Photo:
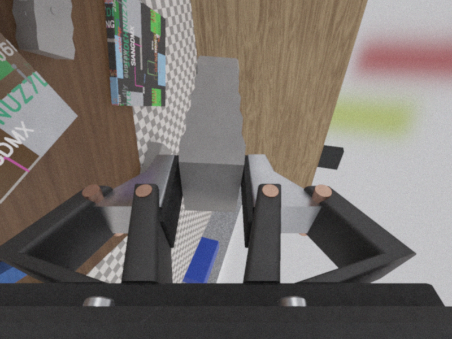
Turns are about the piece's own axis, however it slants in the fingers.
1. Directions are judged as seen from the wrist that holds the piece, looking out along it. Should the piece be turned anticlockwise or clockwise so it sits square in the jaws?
anticlockwise
